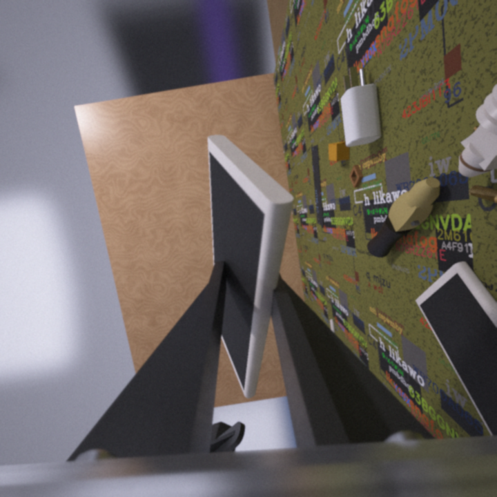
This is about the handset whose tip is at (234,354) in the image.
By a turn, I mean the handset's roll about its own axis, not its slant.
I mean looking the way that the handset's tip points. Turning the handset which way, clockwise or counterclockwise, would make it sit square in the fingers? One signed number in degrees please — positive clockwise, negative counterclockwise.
22
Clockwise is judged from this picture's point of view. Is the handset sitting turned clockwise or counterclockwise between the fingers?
counterclockwise
